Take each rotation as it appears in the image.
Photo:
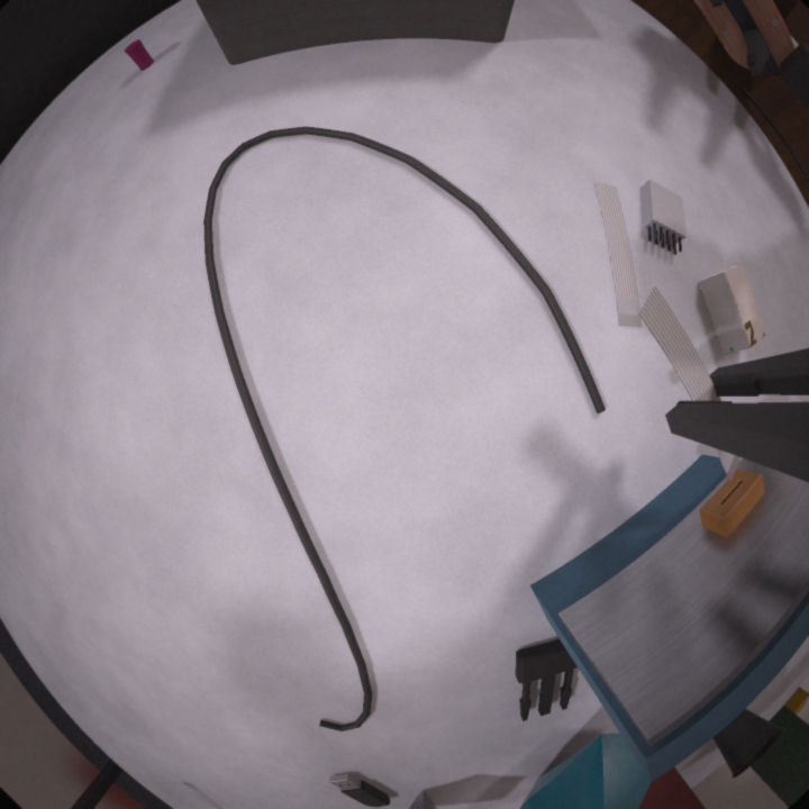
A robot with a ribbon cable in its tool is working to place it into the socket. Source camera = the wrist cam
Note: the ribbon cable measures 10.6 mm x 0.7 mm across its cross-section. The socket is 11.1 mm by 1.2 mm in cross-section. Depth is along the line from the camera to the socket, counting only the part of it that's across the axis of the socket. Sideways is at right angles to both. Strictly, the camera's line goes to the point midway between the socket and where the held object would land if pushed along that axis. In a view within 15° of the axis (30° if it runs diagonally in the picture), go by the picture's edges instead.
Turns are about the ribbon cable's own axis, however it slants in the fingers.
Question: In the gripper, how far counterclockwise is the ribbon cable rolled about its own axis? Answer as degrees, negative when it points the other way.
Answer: 9

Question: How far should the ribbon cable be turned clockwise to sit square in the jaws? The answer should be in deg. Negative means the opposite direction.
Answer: 9
